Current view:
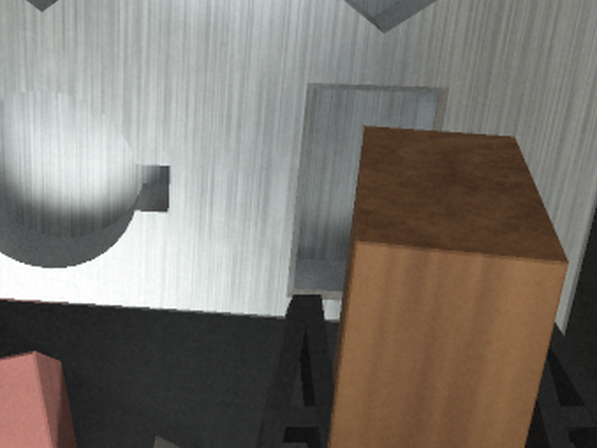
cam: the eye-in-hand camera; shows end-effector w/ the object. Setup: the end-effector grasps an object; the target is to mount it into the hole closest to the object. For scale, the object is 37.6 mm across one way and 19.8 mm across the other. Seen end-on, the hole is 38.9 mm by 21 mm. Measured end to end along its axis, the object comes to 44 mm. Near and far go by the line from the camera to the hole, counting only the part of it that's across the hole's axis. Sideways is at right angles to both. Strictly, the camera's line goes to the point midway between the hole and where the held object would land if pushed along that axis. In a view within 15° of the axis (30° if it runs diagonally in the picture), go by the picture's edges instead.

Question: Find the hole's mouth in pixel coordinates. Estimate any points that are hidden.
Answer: (362, 198)
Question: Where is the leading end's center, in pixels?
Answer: (417, 255)
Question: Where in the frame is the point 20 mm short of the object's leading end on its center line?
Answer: (421, 314)
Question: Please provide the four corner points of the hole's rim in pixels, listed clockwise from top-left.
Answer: (314, 90), (439, 94), (406, 298), (293, 291)
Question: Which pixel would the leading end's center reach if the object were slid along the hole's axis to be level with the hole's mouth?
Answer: (386, 179)
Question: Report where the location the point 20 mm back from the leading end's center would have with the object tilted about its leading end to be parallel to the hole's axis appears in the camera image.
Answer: (442, 317)
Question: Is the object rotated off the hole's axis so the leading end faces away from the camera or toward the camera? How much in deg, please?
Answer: away, 3°
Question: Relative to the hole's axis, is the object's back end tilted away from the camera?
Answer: no
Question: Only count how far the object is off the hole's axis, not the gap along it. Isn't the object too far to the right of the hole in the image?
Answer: Yes
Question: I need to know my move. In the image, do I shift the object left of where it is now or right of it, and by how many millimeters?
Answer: Left of it, 5 mm
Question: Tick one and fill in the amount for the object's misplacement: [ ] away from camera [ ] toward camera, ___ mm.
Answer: Toward camera, 2 mm
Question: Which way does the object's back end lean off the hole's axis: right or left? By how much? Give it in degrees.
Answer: left, 7°
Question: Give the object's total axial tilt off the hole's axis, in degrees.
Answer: 7°
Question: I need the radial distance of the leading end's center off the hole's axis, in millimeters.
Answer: 5 mm
